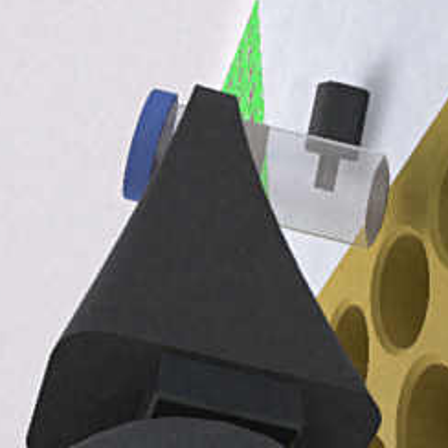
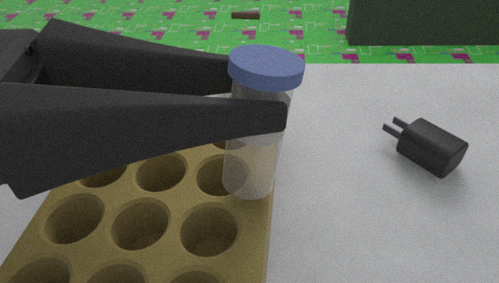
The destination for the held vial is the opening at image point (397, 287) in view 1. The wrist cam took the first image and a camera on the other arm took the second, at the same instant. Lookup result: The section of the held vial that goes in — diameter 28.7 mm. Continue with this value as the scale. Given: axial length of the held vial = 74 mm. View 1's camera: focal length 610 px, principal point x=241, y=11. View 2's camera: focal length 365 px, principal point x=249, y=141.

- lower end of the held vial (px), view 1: x=377, y=200
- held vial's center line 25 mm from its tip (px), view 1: x=296, y=180
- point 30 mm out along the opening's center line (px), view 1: x=301, y=266
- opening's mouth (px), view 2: x=221, y=174
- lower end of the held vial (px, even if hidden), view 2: x=247, y=182
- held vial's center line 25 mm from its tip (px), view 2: x=253, y=147
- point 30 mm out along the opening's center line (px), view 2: x=215, y=137
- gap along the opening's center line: 9.3 mm
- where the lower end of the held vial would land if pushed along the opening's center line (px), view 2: x=248, y=193
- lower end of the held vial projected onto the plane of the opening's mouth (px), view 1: x=404, y=207

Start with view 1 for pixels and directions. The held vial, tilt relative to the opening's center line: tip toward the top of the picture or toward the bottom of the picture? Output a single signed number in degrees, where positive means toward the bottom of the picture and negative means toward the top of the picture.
1

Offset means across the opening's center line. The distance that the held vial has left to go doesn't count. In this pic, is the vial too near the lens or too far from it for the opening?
Too far

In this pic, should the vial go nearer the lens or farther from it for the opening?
Nearer

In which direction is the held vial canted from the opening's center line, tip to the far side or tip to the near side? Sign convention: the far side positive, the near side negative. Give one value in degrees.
-12

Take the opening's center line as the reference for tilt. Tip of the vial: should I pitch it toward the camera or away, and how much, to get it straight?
Away, 12°

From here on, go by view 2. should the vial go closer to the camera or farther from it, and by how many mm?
farther from the camera, 17.5 mm
